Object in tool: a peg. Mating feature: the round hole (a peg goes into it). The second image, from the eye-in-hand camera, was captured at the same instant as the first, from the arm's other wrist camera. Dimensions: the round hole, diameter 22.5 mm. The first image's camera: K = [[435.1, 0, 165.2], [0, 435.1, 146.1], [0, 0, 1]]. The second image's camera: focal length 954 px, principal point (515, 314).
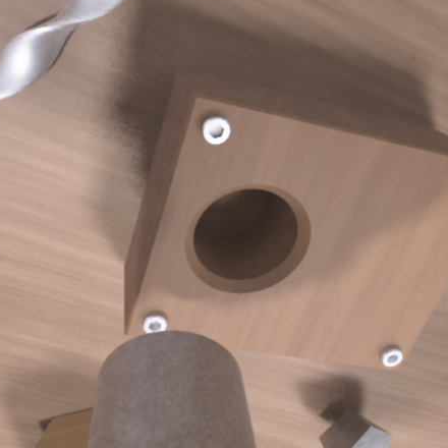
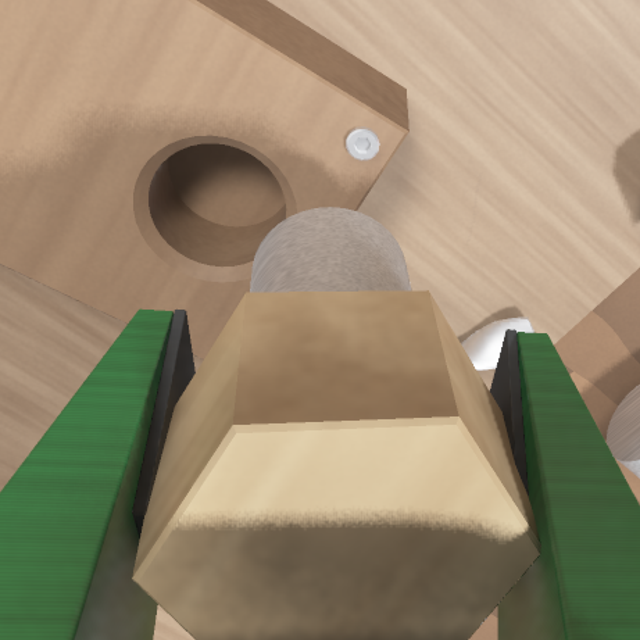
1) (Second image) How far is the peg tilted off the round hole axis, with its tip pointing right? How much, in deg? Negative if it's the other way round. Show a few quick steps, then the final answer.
Tip at (330, 277)
50 mm back along its center line: (344, 506)
If it were straight, that would be at (306, 505)
The difference has a component of 37.2 px right
At about 10.0 px/mm, that's 37.2 / 10.0 = 3.7 mm
Its back end leans asin(3.7 / 50) = 4° that way, so its tip points left
Answer: -4

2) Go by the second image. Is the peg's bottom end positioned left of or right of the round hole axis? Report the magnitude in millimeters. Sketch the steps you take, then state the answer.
Tip at (330, 277), round hole at (216, 211)
Gap along the axis ≈ 26.5 mm
Pushed straight in, it lands at (338, 206)
Its miss has a component of 117.2 px right
Scale that way ≈ 6.15 px/mm
Offset = 117.2 / 6.15 = 19.1 mm
Answer: right, 19.1 mm

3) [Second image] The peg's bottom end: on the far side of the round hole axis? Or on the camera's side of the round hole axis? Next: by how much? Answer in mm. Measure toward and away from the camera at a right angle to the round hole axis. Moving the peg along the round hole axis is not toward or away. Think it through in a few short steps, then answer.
The second image: tip at (330, 277), round hole at (216, 211)
The first image: tip at (169, 385), round hole at (248, 241)
Let g be the gap along the axis, d the offset away from the second image's camera, and s the offset to the right in the second image
s ≈ 19.1 mm
In the second image it looks 3.0 mm out along the axis: 0.42 g + 0.9 d - 0.12 s = 3.0
In the first image it looks 14.8 mm out along the axis: 0.6 g - 0.73 d - 0.32 s = 14.8
Solving: g = 26.8 mm, d = -6.6 mm
Answer: camera's side, 6.6 mm
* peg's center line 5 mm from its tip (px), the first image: (170, 416)
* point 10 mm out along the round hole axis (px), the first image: (262, 272)
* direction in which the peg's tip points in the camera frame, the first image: [-0.01, -0.38, 0.93]
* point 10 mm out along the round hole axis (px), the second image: (206, 236)
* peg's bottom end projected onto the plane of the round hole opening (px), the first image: (157, 275)

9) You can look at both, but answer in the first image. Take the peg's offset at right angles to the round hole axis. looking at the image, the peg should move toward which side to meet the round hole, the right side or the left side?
the right side
